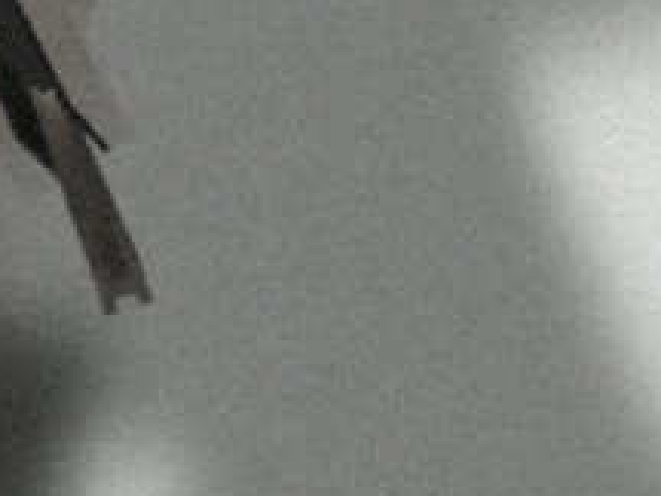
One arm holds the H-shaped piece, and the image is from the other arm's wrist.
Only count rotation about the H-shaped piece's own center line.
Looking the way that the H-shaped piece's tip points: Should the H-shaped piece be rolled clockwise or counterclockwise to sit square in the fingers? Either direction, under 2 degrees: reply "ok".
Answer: clockwise
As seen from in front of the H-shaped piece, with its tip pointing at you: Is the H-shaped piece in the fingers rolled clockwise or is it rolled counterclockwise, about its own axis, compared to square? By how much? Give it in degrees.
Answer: clockwise, 17.7 degrees
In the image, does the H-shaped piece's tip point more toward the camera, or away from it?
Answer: toward
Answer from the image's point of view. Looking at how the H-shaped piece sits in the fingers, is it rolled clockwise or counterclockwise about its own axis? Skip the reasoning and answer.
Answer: clockwise
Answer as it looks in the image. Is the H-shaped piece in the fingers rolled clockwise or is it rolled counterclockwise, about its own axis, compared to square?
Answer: clockwise
